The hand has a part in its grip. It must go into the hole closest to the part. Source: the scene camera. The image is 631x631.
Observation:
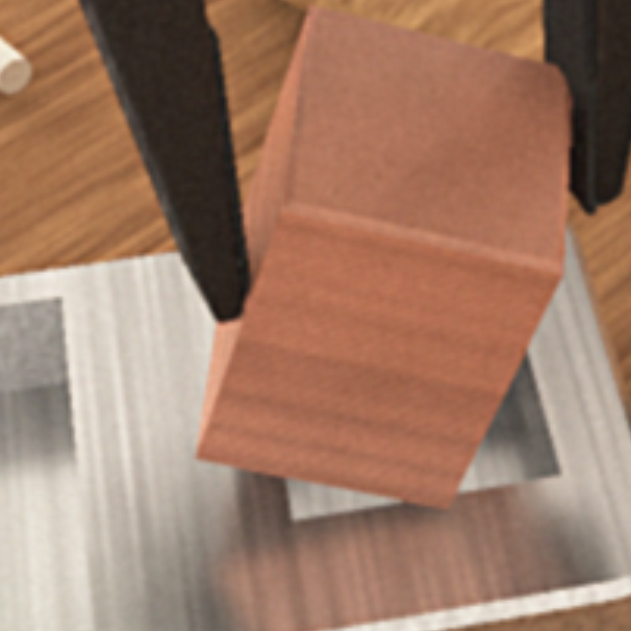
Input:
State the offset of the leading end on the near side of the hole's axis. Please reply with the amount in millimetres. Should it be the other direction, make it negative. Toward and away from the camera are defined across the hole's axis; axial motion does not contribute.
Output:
1.9
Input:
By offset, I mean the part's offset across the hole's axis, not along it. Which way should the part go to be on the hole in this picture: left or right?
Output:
right
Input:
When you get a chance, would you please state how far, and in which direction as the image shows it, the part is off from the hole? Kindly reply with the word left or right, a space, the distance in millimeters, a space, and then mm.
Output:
left 7.7 mm
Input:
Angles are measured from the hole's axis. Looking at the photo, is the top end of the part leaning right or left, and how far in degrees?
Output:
Right, 17°
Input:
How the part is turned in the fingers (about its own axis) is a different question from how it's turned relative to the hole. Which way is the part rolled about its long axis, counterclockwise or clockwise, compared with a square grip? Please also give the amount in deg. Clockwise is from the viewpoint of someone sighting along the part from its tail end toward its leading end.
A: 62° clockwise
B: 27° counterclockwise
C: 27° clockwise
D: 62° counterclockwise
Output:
C
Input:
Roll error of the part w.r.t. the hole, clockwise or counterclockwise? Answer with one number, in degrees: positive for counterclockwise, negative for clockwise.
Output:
-13
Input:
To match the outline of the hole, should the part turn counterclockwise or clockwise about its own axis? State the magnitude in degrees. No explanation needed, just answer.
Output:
Counterclockwise, 13°
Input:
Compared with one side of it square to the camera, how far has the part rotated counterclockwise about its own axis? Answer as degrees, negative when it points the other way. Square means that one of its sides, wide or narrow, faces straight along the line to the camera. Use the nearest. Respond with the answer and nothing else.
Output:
12
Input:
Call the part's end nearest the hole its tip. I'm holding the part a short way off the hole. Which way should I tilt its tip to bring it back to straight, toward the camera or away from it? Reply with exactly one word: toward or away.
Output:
toward
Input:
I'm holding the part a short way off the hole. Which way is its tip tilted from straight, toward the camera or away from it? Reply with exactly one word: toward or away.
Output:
away
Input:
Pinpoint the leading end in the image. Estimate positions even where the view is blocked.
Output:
(333,386)
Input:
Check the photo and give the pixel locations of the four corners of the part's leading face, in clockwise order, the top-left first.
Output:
(230,271), (454,320), (439,506), (201,458)
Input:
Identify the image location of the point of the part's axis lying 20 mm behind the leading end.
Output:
(379,271)
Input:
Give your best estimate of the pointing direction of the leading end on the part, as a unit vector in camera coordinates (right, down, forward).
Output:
[-0.33, 0.61, 0.72]
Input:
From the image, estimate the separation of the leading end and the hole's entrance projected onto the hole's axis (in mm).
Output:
5.3 mm
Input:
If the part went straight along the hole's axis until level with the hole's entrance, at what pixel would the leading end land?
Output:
(336,420)
